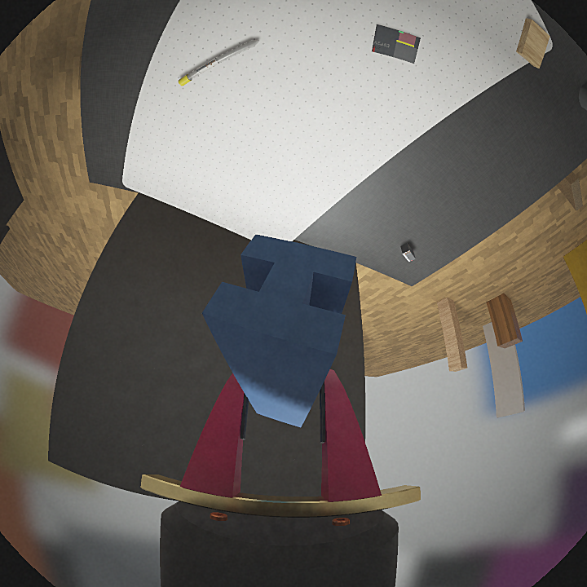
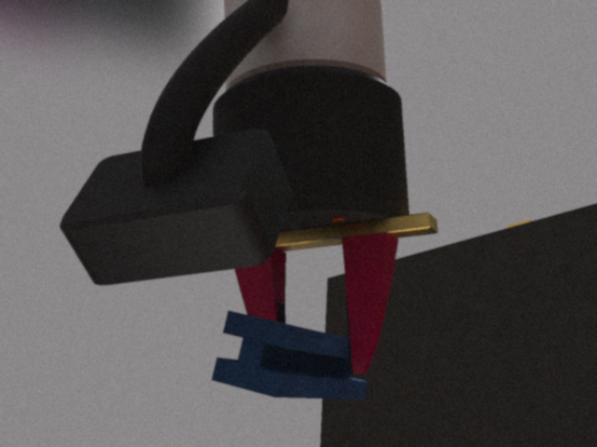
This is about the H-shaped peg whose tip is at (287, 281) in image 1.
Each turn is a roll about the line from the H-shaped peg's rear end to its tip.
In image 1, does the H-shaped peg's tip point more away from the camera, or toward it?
toward
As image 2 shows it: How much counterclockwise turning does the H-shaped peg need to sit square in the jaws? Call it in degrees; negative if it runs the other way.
16.0
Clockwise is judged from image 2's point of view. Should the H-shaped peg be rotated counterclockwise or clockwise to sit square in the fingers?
counterclockwise
